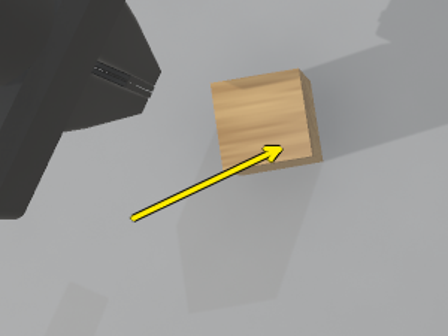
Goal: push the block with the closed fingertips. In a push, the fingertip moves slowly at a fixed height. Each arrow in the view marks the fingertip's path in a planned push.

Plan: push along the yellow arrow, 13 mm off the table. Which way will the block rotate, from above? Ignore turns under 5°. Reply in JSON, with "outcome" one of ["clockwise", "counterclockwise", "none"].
{"outcome": "counterclockwise"}
